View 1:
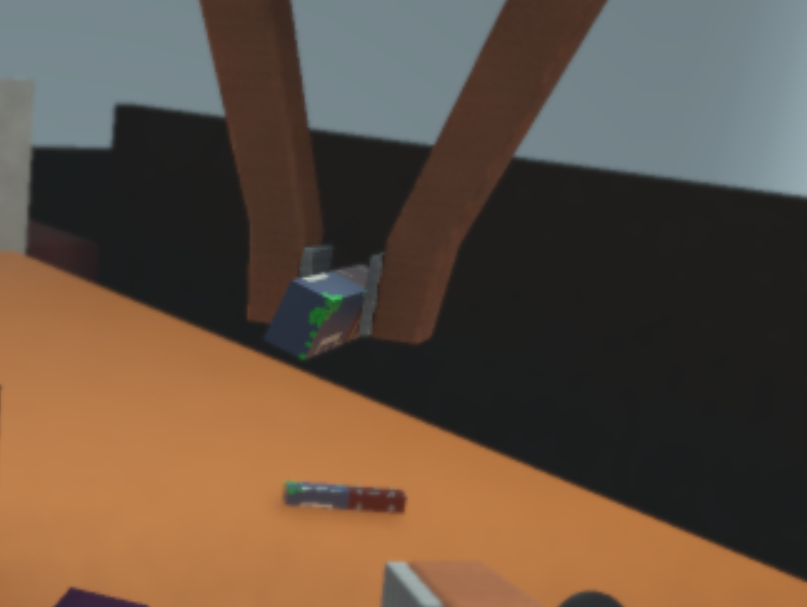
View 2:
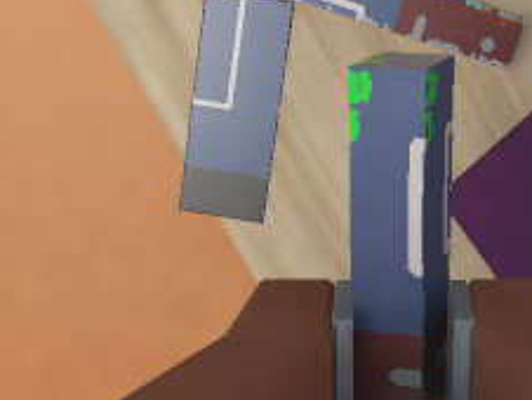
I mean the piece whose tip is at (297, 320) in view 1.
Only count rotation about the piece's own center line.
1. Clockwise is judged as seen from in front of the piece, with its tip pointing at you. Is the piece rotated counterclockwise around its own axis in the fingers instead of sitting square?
No
